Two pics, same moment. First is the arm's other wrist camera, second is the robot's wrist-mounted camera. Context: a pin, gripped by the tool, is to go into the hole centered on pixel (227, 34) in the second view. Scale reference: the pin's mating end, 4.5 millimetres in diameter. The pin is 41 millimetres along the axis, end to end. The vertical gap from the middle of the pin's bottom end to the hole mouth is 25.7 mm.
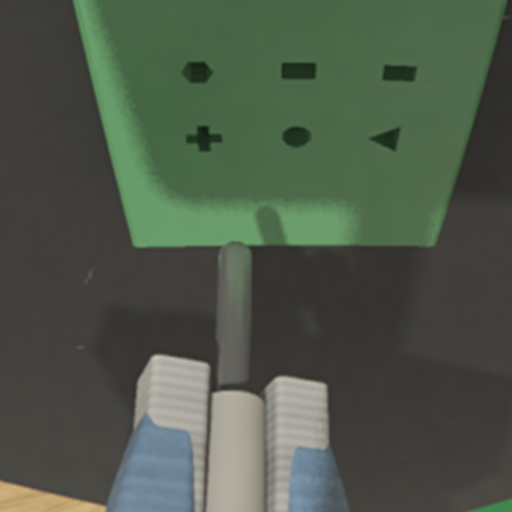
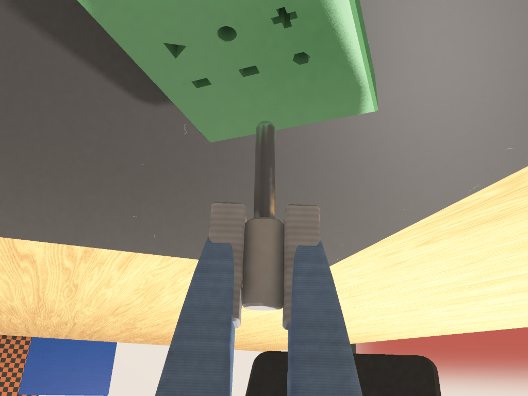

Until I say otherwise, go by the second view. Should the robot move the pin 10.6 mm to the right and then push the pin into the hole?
No. That move goes the wrong way. Move the pin 10.6 mm to the left. Then slide it straight in.
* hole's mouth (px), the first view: (296, 137)
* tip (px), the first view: (235, 244)
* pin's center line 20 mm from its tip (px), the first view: (232, 371)
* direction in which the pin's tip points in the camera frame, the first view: [0.02, -0.87, 0.50]
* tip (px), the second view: (265, 122)
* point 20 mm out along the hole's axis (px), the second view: (221, 98)
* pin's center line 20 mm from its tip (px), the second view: (264, 203)
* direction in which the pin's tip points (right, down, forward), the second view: [0.01, -0.92, 0.38]
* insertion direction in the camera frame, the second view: [0.03, -0.91, 0.41]
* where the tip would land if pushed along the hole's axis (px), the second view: (268, 37)
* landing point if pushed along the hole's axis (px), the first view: (237, 118)
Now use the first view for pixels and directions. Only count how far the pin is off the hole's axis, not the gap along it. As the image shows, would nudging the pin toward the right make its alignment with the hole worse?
No
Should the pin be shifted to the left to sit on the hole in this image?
No
